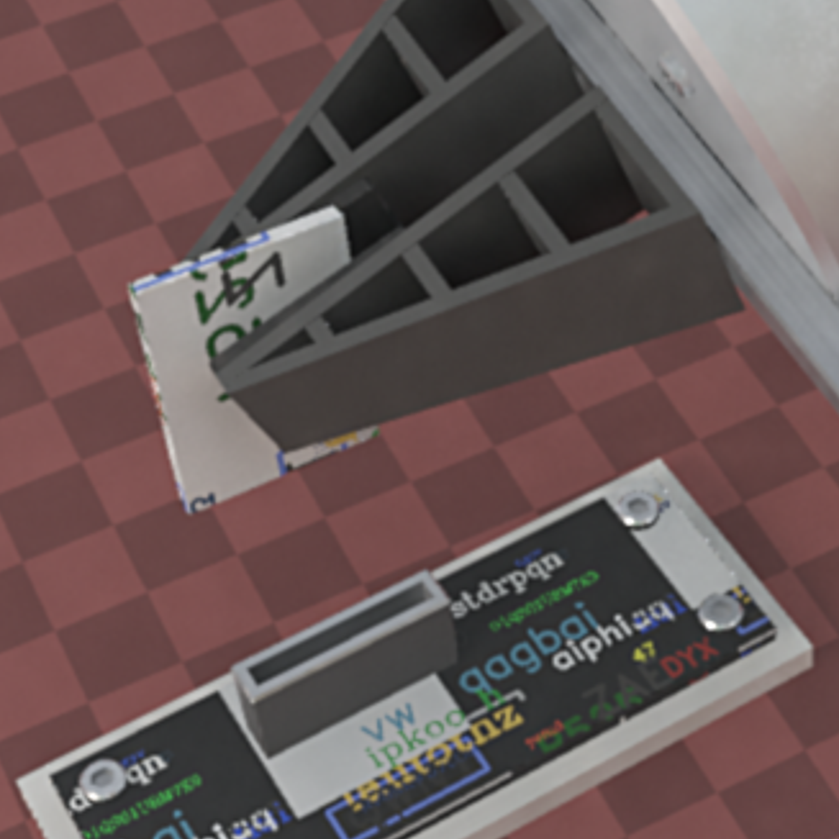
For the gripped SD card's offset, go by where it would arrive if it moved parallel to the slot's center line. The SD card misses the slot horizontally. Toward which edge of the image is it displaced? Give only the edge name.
left

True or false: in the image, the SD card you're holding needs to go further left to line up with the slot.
False

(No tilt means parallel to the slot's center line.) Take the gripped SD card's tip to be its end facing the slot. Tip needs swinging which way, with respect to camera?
Away from the camera.
